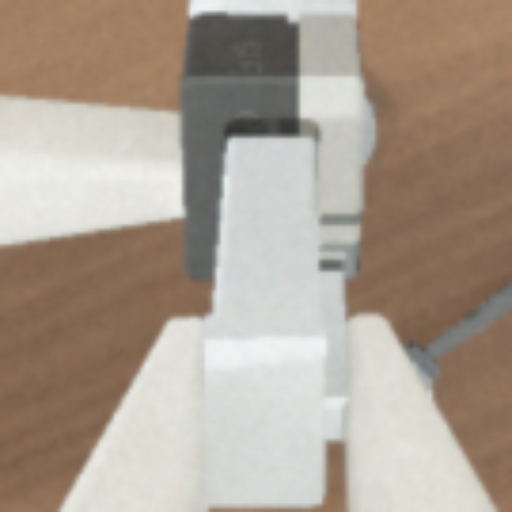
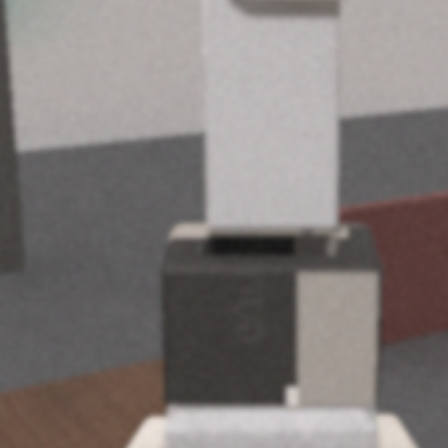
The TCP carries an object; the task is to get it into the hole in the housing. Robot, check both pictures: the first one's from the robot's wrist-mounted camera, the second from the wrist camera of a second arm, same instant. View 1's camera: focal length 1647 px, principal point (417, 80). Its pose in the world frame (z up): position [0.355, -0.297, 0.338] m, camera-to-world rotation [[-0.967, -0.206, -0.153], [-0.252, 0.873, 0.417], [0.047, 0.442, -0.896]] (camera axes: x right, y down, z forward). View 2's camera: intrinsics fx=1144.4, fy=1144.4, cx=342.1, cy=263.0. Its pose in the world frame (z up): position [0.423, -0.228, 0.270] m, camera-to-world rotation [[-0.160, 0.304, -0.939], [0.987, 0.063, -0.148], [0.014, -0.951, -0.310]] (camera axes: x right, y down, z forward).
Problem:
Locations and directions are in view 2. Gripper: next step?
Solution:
It's lined up and straight, so guide it straight in.
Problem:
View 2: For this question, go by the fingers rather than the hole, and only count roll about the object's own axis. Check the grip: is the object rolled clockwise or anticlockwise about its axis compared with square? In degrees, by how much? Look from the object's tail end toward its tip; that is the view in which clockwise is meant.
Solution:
0 degrees
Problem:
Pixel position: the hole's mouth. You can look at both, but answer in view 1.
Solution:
(272, 184)
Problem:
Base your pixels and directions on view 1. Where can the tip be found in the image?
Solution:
(272, 198)
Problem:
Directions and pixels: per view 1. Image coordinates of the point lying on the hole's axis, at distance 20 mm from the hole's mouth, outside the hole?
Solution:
(269, 374)
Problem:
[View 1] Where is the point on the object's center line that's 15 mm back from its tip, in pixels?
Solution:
(267, 338)
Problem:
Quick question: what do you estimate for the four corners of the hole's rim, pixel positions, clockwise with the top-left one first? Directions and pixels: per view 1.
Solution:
(224, 118), (319, 118), (318, 247), (226, 248)
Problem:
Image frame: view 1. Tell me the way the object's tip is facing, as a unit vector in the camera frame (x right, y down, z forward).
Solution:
[-0.06, -0.45, 0.89]
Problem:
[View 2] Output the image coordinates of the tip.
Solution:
(272, 220)
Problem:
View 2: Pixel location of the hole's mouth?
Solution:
(272, 243)
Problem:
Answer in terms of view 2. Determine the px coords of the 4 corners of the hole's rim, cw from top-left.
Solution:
(207, 232), (336, 232), (340, 255), (203, 255)
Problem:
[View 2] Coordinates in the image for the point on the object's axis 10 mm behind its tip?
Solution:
(272, 79)
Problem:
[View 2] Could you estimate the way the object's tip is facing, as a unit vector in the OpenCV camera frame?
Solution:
[-0.02, 0.96, 0.29]
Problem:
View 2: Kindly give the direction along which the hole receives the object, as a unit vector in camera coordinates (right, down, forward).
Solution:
[-0.02, 0.96, 0.29]
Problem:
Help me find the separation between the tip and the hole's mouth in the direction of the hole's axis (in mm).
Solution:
1.7
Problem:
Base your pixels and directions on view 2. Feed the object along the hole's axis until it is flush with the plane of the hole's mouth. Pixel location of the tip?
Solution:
(272, 243)
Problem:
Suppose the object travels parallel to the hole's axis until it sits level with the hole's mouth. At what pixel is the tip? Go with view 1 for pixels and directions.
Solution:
(272, 184)
